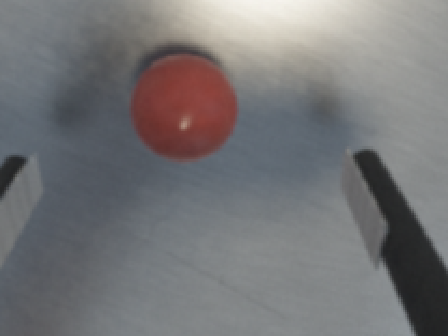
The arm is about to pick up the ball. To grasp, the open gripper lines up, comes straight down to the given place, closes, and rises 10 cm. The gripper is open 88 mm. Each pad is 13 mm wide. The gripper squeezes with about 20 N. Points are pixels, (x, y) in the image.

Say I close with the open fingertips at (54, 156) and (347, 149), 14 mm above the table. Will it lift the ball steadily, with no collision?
No.
